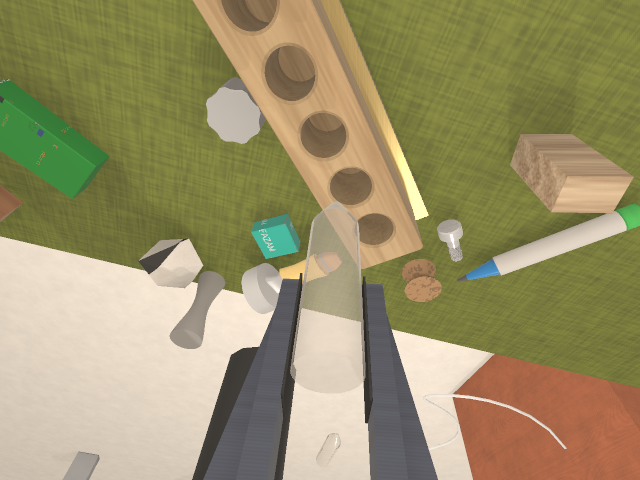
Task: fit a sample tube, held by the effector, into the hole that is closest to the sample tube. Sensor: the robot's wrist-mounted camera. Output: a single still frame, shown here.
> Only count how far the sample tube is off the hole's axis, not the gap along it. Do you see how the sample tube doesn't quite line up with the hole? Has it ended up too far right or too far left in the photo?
It's ended up too far left.

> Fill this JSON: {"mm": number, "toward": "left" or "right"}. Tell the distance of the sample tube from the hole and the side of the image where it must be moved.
{"mm": 6.5, "toward": "right"}

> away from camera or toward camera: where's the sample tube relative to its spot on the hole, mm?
toward camera, 1.5 mm

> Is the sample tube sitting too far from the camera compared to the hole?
No
